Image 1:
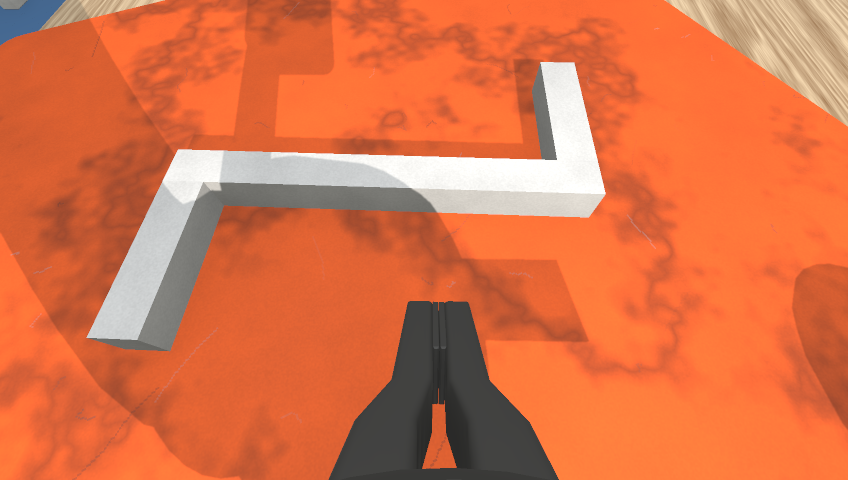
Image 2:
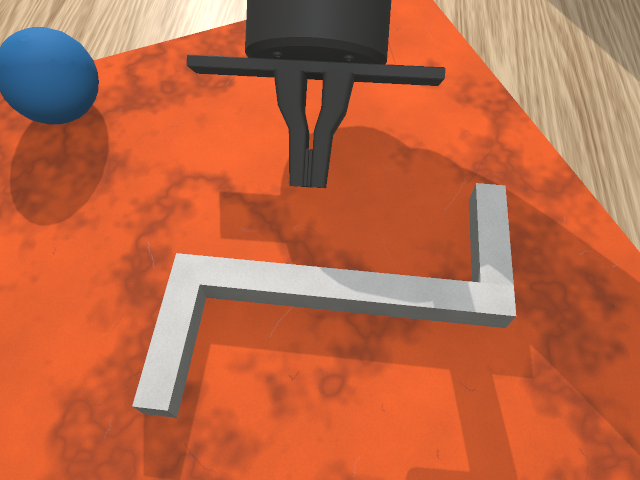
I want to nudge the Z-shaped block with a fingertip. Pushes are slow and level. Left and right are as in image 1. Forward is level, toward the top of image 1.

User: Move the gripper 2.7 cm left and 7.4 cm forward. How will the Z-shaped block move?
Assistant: It slides along with almost no turn.

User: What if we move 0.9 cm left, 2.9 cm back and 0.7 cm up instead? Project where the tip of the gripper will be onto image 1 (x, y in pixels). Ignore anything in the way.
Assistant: (403, 436)

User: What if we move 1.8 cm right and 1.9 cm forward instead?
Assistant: (492, 268)
